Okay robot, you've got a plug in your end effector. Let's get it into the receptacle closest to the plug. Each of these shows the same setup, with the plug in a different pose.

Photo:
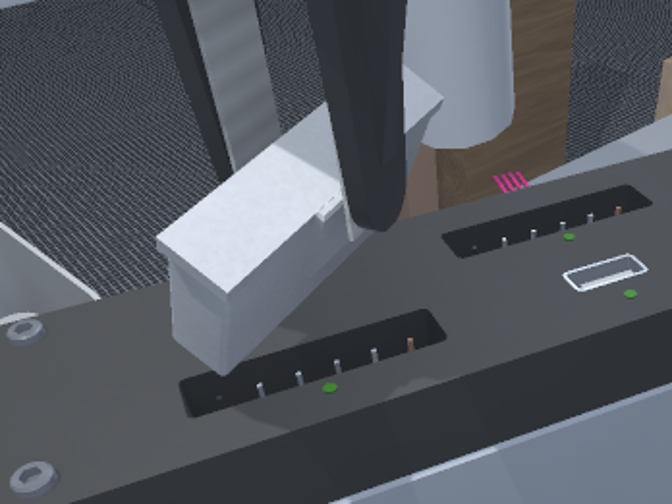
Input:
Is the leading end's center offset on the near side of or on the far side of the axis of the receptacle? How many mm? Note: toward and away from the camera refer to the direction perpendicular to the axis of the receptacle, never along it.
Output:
3.8 mm to the far side

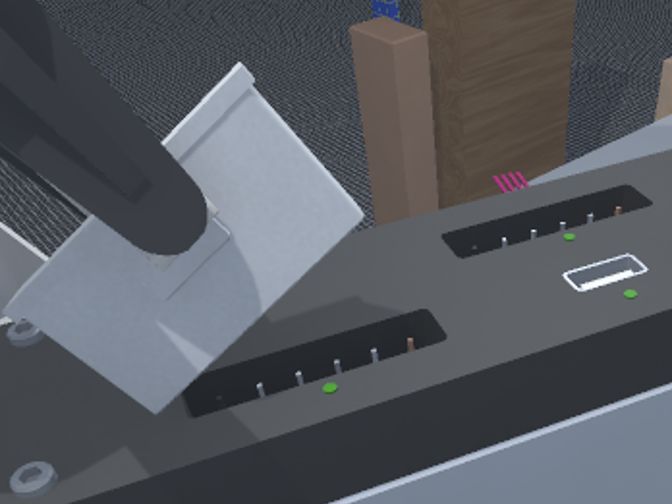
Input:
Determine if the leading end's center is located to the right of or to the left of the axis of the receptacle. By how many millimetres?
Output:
6.2 mm left
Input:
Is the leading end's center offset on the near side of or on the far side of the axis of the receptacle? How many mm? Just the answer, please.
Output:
0.9 mm to the near side

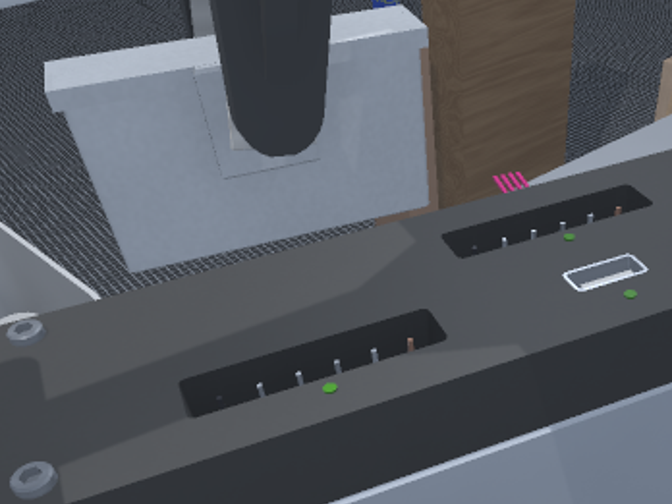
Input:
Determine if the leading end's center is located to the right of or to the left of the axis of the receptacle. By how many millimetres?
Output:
0.4 mm left
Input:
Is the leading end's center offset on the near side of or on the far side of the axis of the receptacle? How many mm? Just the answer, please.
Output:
2.9 mm to the far side

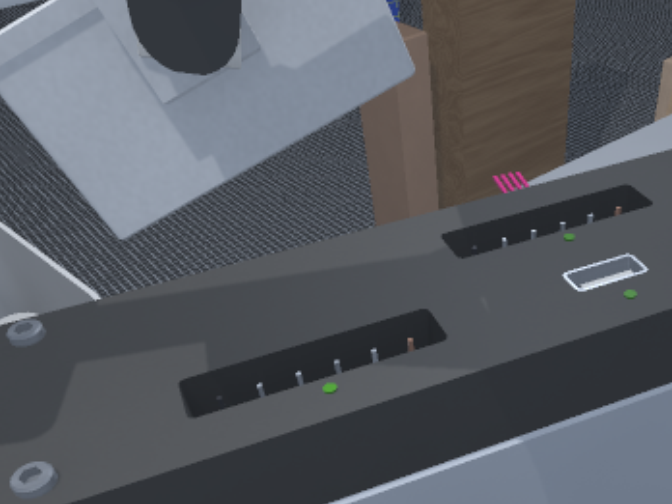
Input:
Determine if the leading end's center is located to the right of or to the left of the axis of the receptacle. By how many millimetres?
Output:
0.2 mm left

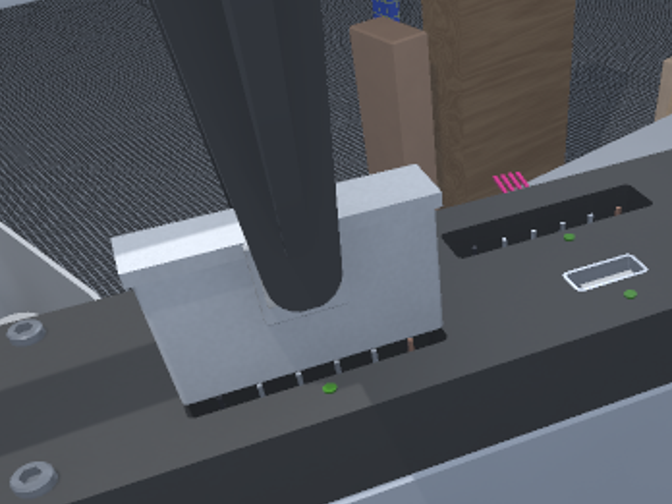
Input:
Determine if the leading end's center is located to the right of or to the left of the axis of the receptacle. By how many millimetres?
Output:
0.2 mm left
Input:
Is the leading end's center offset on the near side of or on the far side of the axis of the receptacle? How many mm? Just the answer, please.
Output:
0.0 mm

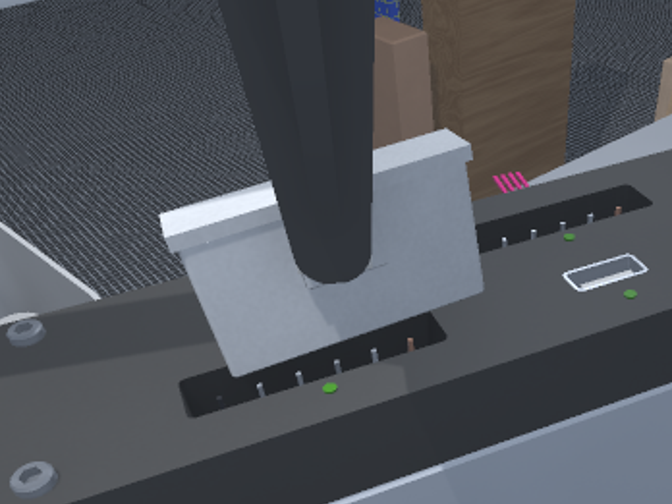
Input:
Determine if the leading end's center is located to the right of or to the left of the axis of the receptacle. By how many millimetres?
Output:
7.0 mm right
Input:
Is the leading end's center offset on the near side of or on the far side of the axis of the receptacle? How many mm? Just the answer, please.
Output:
2.5 mm to the far side

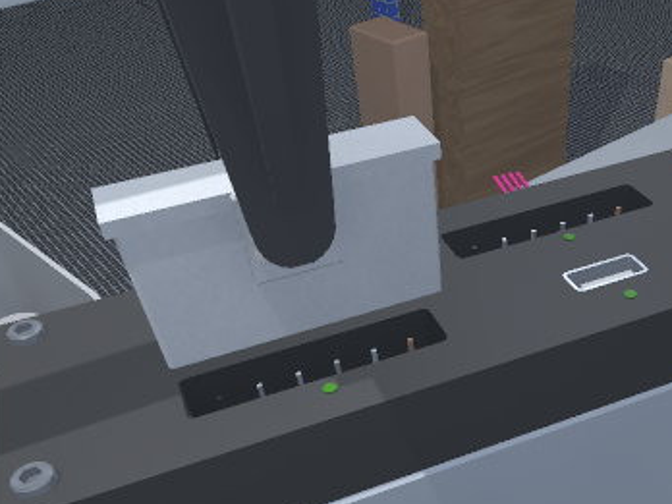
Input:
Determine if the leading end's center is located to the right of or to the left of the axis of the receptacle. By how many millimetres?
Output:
0.0 mm
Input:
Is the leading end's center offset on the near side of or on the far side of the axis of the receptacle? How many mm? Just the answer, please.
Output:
0.0 mm

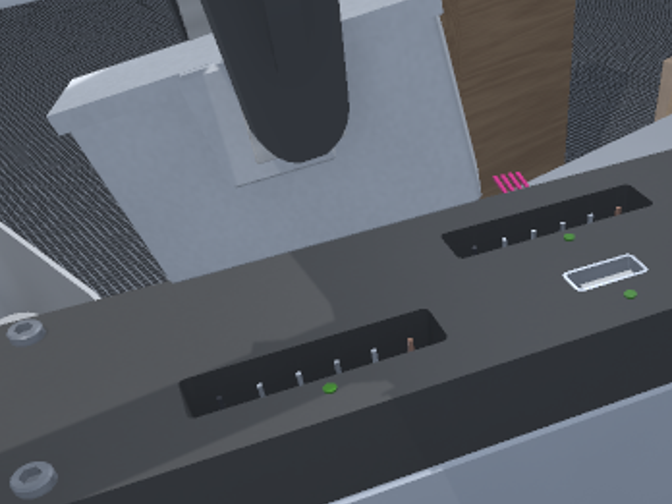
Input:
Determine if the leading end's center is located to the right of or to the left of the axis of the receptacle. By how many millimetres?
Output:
4.7 mm right
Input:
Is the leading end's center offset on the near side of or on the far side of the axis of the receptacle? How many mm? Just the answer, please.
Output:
5.6 mm to the near side
